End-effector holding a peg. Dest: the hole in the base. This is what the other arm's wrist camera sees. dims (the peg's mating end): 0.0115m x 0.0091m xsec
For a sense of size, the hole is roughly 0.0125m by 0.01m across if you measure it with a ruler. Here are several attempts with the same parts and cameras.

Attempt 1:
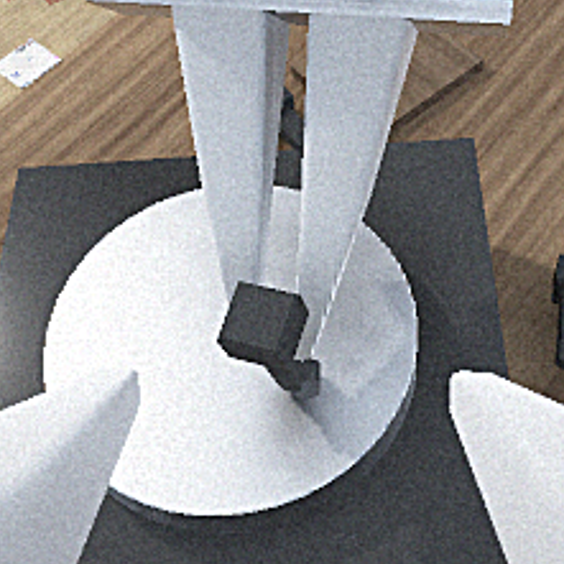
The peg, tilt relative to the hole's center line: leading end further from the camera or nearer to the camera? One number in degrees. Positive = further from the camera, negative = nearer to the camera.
7
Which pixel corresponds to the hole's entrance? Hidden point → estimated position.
x=306, y=378
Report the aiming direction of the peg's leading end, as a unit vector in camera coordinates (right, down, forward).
[0.20, 0.40, 0.90]

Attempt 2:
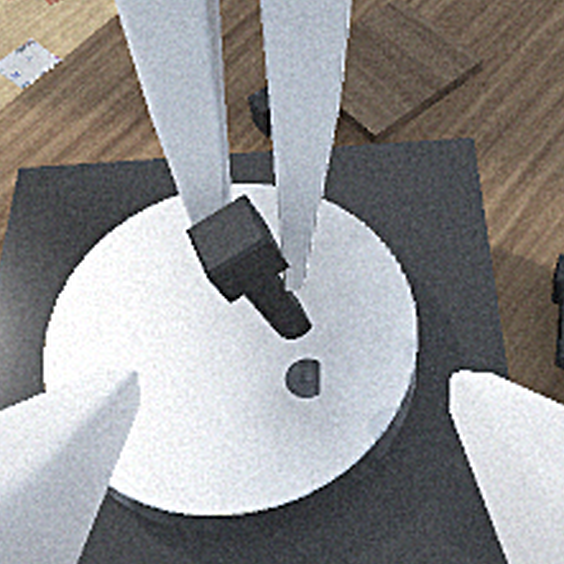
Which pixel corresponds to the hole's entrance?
x=306, y=378
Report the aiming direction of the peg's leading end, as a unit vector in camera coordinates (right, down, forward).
[0.36, 0.49, 0.80]

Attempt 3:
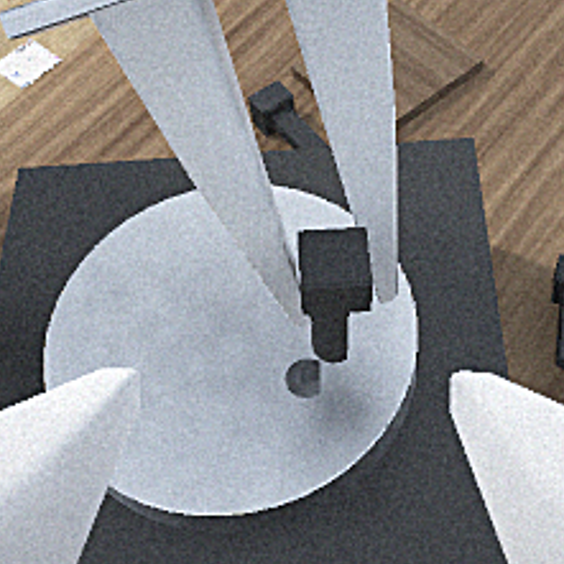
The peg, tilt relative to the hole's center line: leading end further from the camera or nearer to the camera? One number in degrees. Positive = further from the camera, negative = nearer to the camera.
1
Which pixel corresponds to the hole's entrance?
x=306, y=378
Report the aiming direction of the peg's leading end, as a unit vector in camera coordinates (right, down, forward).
[0.02, 0.53, 0.85]

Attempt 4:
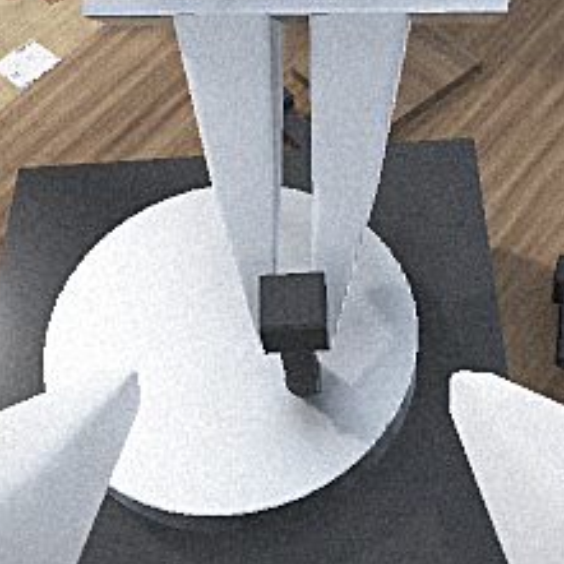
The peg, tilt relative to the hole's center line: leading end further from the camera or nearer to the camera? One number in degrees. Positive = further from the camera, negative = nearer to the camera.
0
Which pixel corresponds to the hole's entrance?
x=306, y=378
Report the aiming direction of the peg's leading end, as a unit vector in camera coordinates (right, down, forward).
[0.08, 0.53, 0.84]

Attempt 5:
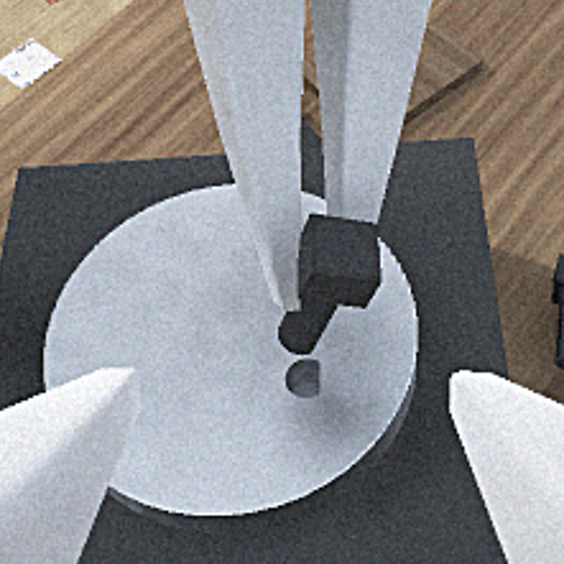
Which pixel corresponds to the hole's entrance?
x=306, y=378
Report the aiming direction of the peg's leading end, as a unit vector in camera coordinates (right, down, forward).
[-0.26, 0.52, 0.81]

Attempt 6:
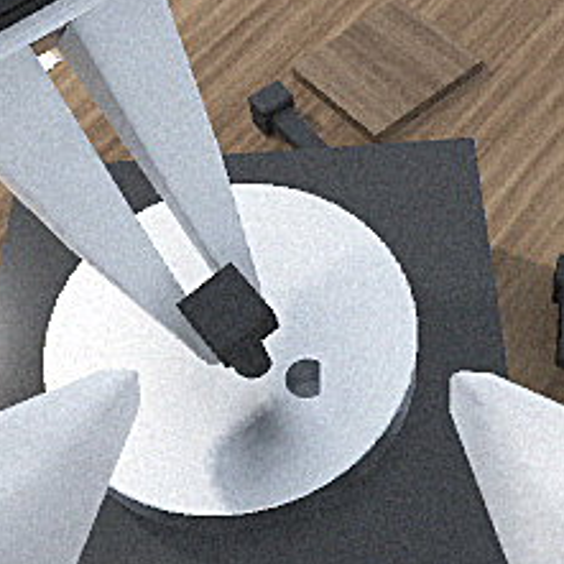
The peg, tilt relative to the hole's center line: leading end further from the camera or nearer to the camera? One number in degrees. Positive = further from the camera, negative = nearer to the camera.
11
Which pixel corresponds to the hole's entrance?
x=306, y=378
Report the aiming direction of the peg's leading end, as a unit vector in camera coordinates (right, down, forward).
[0.10, 0.35, 0.93]

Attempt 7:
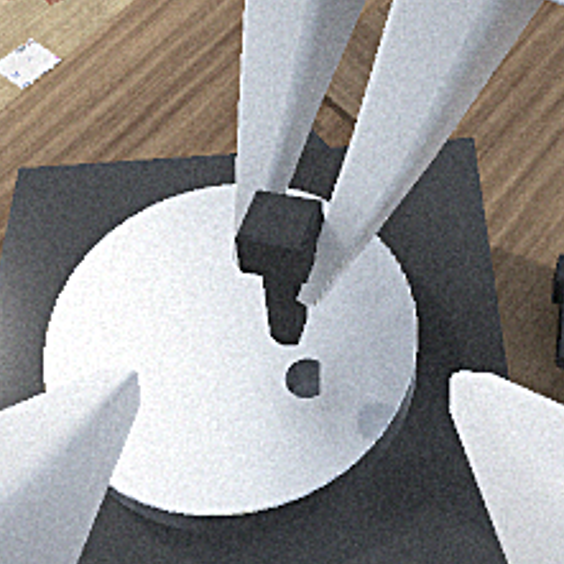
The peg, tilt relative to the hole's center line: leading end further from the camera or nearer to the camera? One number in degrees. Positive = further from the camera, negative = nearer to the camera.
-8
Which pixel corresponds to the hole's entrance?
x=306, y=378
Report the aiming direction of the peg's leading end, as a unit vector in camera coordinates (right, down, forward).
[0.05, 0.64, 0.76]

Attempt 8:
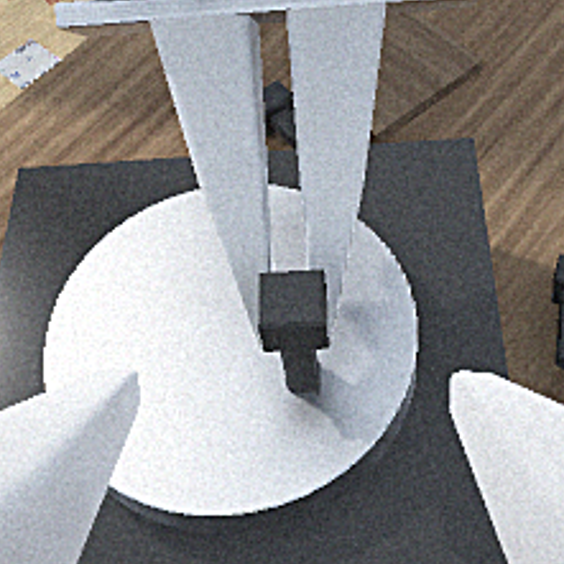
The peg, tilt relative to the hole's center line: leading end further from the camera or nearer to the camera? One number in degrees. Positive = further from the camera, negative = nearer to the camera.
0
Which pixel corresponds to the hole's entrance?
x=306, y=378
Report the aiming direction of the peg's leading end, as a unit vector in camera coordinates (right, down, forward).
[0.08, 0.53, 0.84]
